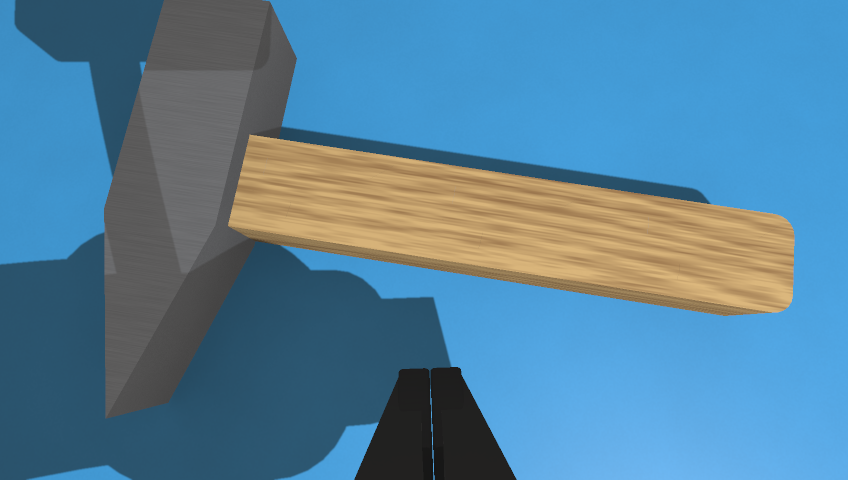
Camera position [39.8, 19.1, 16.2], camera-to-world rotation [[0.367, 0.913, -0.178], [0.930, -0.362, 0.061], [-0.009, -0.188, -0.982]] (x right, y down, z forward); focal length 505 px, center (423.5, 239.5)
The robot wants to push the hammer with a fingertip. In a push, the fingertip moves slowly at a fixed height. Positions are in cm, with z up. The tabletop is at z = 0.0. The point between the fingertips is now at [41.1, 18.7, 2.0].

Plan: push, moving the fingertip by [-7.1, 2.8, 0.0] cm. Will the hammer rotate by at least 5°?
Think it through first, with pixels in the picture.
The push goes from [430, 388] to [430, 124].
In the picture, it goes mostly up.
The center of mass is at [226, 171]. Projected to the push's height, it's at [219, 166].
The push's line passes right of the center of mass.
Pushing up, right of the center of mass, turns it counterclockwise.
Answer: Yes

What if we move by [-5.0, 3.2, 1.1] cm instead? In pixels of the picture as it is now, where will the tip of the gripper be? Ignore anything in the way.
[472, 168]

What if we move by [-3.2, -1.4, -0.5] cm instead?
[345, 300]

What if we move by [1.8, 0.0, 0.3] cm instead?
[456, 457]

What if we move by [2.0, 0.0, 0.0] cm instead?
[458, 460]

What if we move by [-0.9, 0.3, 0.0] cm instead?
[429, 353]
